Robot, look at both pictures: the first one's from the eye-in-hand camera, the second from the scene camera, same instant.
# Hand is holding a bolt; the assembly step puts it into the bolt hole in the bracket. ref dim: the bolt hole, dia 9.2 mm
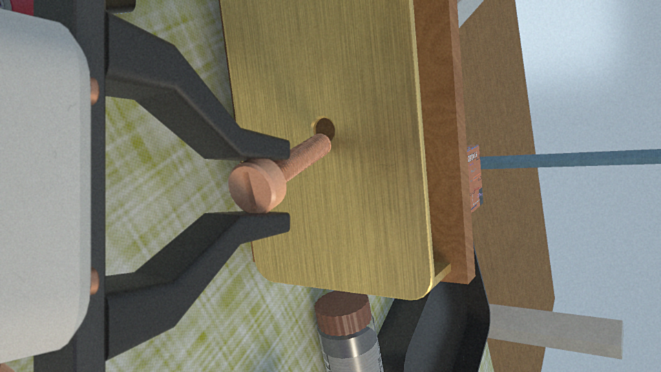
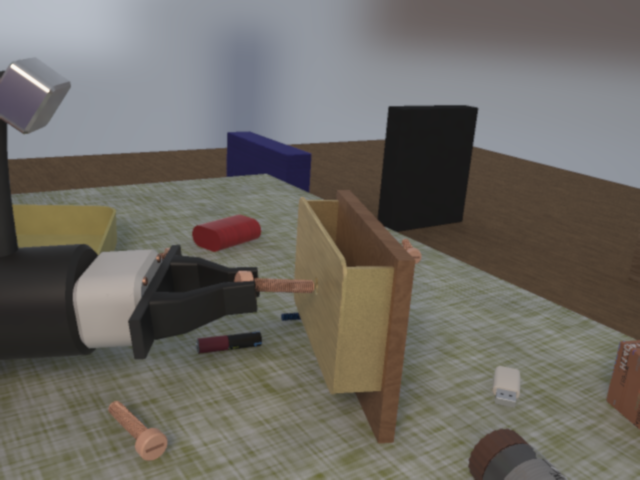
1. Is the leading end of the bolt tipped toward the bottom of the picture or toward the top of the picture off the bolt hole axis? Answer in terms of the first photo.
Up

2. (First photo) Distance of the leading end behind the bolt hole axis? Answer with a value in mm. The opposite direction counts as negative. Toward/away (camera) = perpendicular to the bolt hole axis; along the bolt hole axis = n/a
-0.9

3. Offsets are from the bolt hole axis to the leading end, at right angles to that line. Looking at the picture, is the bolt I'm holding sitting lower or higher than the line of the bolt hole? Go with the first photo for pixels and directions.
lower

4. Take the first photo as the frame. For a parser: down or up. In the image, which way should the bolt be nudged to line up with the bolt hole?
up

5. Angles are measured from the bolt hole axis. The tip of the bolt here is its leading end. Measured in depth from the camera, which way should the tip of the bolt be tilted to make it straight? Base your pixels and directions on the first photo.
Toward the camera

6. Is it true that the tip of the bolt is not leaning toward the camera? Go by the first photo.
Yes
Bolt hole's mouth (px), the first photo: (322, 130)
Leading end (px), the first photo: (321, 144)
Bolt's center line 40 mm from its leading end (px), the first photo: (260, 183)
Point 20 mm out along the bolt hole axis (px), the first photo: (287, 135)
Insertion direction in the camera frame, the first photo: [0.54, -0.18, 0.82]
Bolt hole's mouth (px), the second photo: (316, 285)
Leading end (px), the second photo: (311, 286)
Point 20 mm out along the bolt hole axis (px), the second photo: (283, 286)
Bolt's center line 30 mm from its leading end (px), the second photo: (263, 285)
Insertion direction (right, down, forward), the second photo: [0.98, 0.00, 0.21]
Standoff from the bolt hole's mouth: 3.7 mm
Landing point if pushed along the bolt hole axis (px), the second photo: (317, 286)
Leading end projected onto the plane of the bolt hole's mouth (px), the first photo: (327, 143)
